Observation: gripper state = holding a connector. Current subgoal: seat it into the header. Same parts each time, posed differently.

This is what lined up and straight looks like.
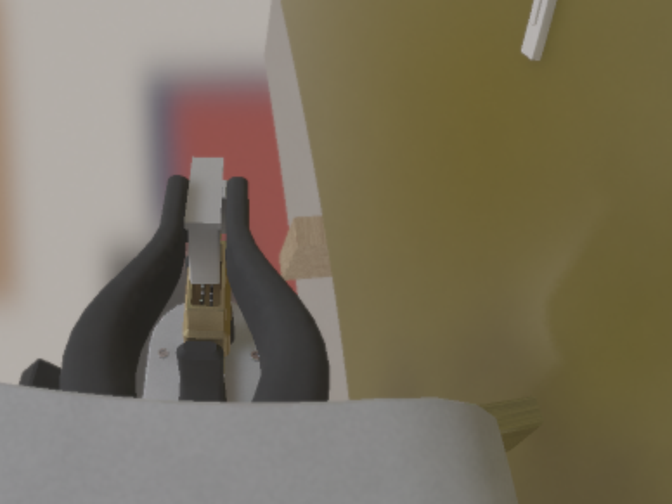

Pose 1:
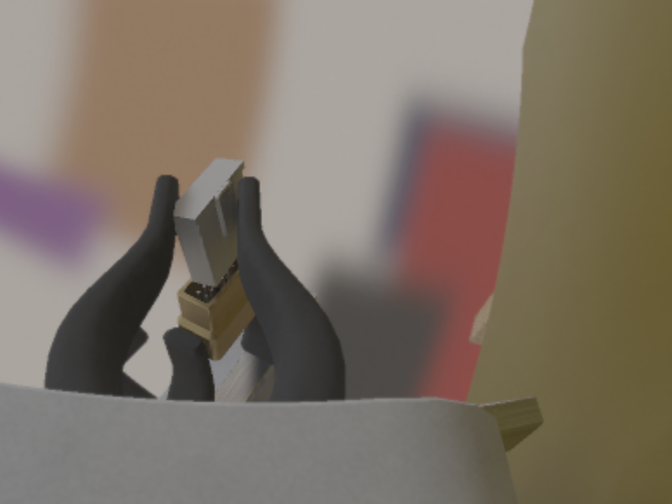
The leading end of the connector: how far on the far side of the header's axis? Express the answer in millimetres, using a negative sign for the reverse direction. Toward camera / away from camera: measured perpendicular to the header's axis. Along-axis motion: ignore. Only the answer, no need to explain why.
1.5
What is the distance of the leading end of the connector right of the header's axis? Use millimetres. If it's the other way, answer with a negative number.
1.5
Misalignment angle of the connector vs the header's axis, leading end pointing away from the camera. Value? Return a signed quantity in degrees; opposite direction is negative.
-4
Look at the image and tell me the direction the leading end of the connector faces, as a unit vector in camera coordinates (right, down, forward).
[0.18, 0.82, 0.55]

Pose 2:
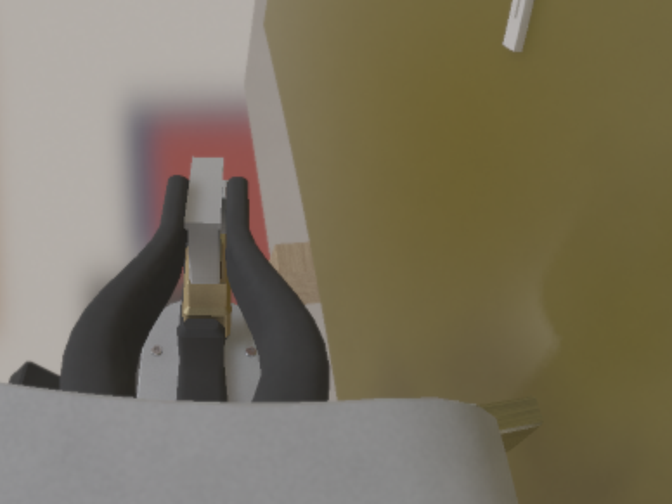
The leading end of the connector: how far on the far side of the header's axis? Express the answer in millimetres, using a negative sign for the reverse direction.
-4.8
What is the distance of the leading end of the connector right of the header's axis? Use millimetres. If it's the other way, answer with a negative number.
-0.3
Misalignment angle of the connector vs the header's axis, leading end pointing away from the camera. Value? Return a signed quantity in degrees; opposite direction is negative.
4
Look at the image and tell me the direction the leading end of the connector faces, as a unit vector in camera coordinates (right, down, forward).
[-0.02, 0.77, 0.64]

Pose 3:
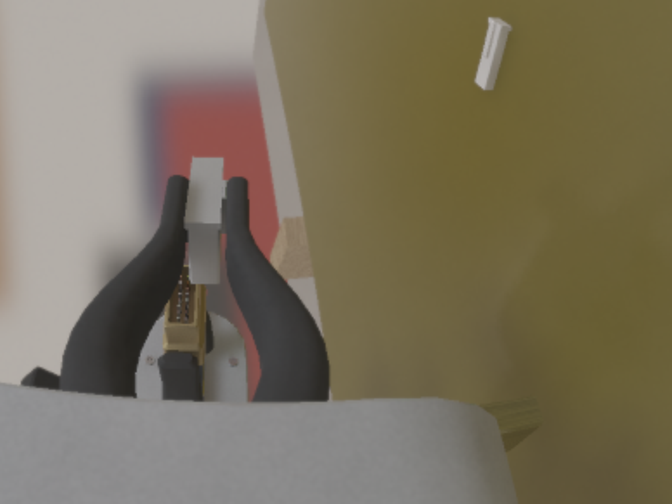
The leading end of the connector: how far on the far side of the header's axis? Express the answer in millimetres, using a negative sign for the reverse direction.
-9.2
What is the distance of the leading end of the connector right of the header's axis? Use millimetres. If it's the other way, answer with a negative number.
7.9
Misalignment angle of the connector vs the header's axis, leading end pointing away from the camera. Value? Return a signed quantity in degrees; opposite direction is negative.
0
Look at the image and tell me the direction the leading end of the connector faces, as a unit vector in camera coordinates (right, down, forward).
[-0.02, 0.77, 0.64]

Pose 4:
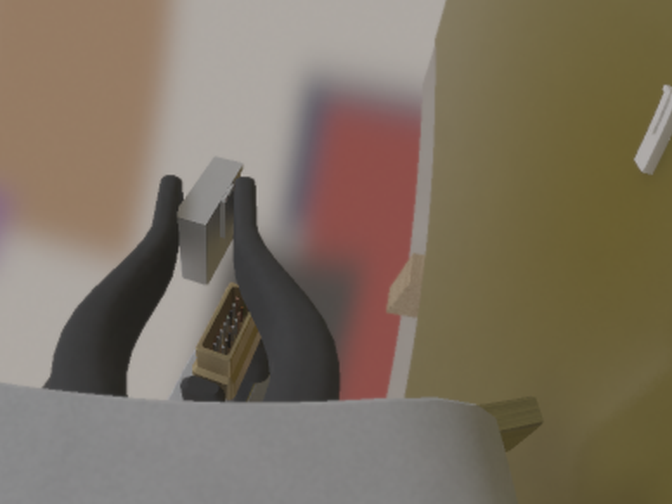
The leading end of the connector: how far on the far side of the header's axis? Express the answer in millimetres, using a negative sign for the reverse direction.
8.9
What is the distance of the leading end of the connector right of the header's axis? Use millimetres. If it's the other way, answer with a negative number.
-5.4
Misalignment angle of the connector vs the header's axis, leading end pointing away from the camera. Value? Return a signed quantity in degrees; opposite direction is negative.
0
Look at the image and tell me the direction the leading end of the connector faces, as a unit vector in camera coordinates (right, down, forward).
[-0.02, 0.77, 0.64]

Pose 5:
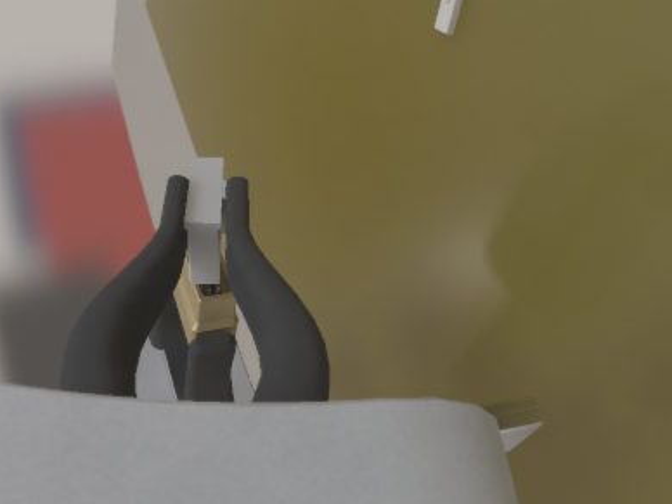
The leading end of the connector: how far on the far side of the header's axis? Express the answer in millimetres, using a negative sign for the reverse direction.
-0.1
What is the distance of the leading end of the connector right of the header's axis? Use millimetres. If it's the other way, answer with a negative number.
0.0
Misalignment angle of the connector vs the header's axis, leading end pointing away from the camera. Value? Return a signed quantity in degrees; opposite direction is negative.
2
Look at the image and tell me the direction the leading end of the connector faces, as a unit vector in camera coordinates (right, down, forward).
[-0.02, 0.77, 0.64]

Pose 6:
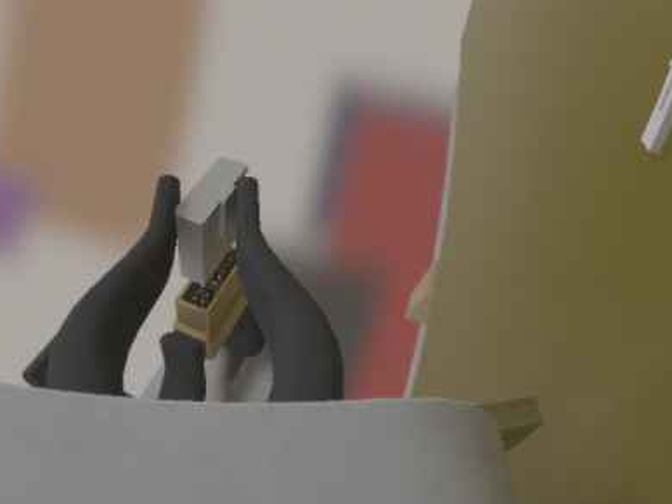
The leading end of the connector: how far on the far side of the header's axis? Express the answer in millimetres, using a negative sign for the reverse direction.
0.0
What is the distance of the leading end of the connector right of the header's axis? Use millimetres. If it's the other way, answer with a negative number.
0.0
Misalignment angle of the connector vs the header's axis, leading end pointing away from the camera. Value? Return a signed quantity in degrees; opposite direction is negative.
0
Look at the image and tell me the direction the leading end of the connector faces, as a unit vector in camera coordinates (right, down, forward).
[-0.02, 0.77, 0.64]

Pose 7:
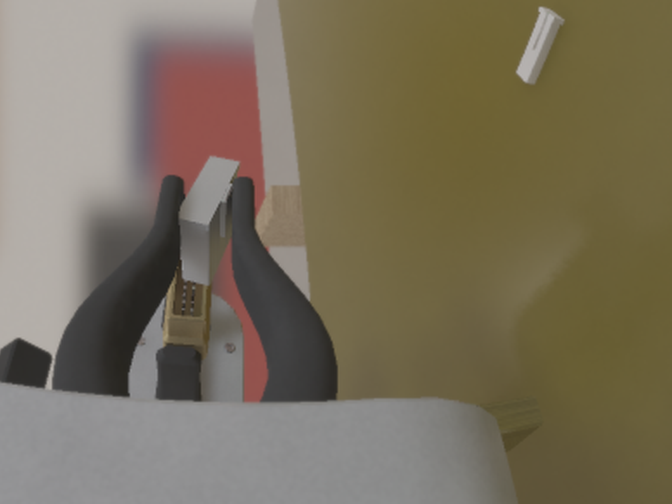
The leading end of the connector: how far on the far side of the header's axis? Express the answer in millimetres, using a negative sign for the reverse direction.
1.1
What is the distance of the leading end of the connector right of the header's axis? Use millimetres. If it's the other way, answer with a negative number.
5.2
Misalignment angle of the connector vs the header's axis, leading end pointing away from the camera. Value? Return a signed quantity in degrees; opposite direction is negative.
-5
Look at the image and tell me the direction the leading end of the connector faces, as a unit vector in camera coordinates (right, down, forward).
[-0.02, 0.77, 0.64]
